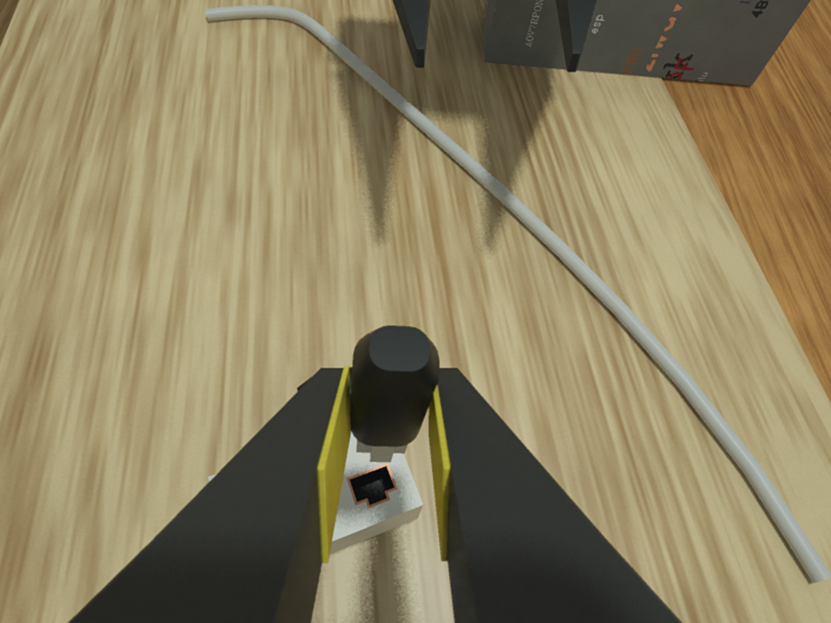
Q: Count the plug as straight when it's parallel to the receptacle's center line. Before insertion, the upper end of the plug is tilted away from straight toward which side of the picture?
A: Right
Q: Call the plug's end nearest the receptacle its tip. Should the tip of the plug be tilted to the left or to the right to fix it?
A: The tip should be tilted to the right.
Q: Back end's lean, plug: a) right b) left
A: a
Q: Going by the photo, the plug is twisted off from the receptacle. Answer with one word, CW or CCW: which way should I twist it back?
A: CCW
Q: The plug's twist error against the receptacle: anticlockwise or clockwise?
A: The twist error is clockwise.
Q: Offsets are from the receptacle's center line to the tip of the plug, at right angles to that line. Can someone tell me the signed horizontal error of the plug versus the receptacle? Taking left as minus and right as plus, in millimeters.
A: +2.0 mm
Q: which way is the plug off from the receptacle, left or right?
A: right
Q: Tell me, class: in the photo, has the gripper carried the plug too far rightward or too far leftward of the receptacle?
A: It has carried it too far rightward.
